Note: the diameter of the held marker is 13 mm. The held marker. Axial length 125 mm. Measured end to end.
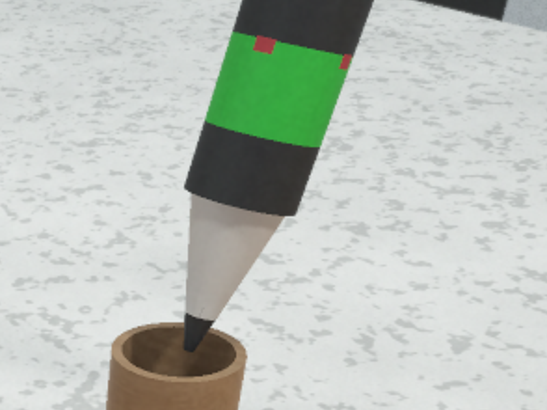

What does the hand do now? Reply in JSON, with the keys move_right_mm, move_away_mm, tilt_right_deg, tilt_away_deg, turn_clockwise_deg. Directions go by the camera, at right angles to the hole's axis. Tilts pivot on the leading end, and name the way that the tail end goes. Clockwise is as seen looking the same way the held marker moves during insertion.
{"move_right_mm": -1.2, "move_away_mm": 0.3, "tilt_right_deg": -11, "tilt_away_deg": -12, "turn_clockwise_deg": 0}
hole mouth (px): [178, 350]
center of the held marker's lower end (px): [188, 350]
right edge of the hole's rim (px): [236, 355]
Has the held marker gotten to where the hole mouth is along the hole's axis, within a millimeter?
yes
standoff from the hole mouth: 0 mm
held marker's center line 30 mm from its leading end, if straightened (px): [223, 91]
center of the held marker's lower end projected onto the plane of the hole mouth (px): [188, 352]
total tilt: 16°
